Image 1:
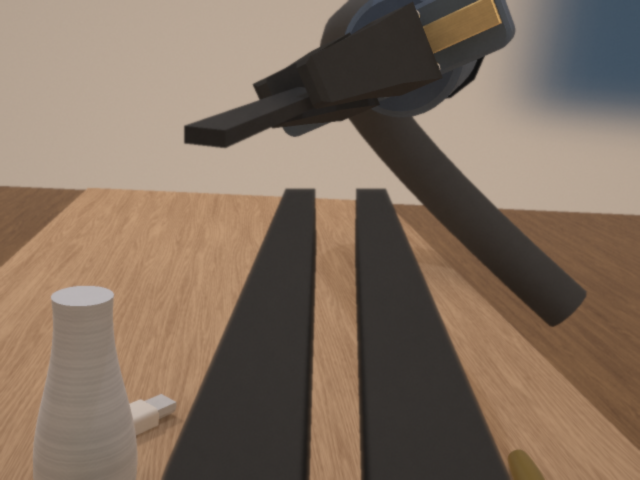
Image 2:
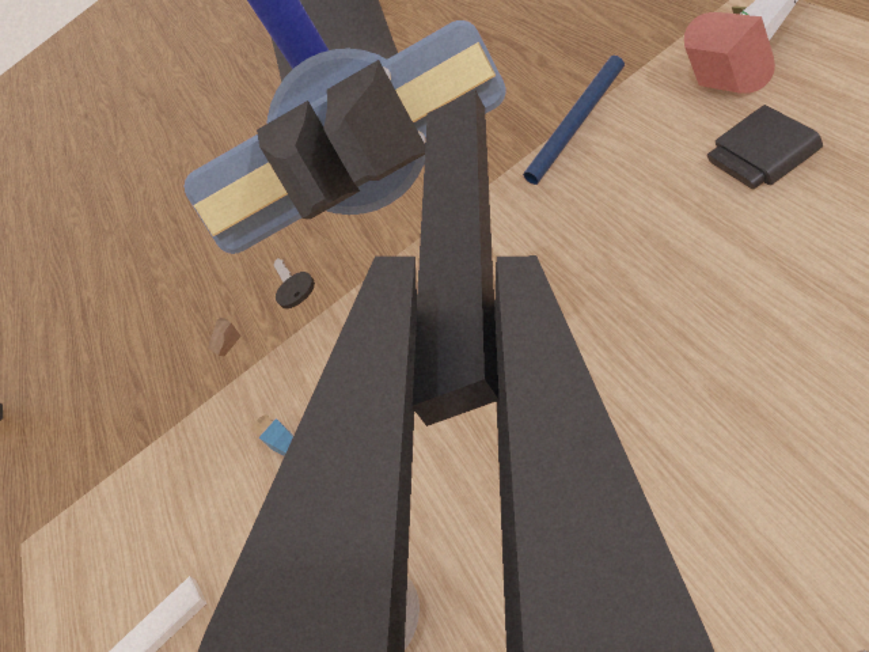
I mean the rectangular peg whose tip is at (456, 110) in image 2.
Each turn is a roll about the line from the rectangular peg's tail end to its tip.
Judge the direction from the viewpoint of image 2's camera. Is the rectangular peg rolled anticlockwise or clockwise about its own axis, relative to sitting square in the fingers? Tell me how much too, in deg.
27.5° anticlockwise

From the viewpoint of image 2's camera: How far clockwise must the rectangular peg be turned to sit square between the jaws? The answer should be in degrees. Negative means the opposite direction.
+27.5

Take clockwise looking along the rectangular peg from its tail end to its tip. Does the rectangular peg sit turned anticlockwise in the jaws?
Yes
